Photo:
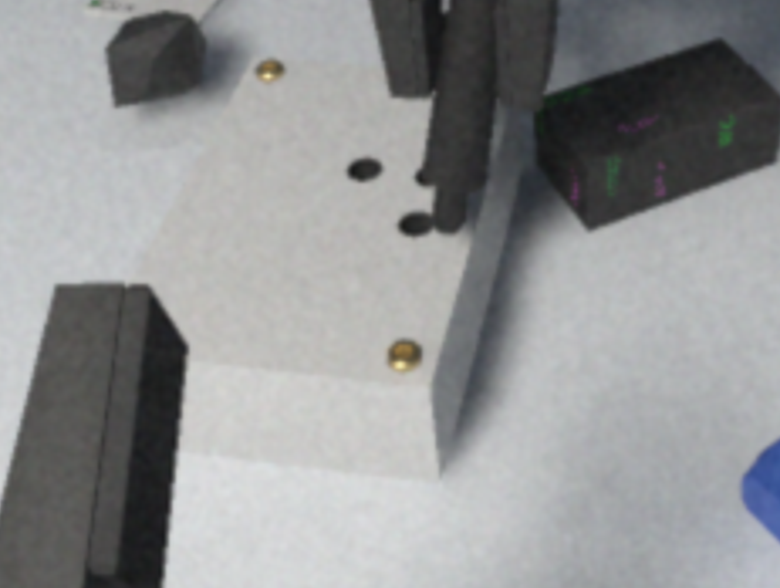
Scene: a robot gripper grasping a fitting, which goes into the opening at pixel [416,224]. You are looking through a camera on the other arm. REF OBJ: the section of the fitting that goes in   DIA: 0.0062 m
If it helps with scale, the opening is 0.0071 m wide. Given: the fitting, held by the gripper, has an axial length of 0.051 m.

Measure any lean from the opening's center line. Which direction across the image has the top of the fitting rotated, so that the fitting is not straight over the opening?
Right
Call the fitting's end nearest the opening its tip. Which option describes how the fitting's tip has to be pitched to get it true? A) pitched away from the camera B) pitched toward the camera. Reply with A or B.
A
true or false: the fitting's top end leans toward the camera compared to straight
false
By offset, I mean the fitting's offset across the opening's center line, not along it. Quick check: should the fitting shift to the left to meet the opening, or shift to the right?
It should shift to the left.
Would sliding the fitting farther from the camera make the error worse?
No
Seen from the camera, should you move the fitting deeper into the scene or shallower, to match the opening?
Deeper
